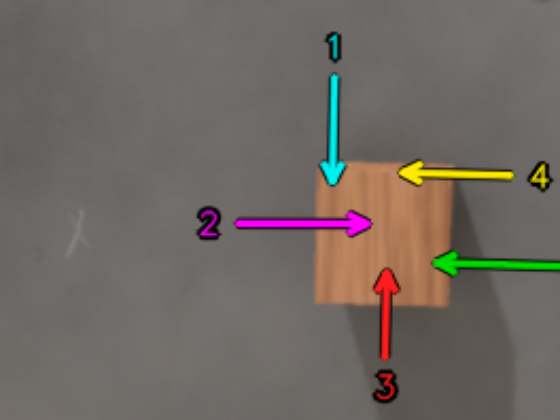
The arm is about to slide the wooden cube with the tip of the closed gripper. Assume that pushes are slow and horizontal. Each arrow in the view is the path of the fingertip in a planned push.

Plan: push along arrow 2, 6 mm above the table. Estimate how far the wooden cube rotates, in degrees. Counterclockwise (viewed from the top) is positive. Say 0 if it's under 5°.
0
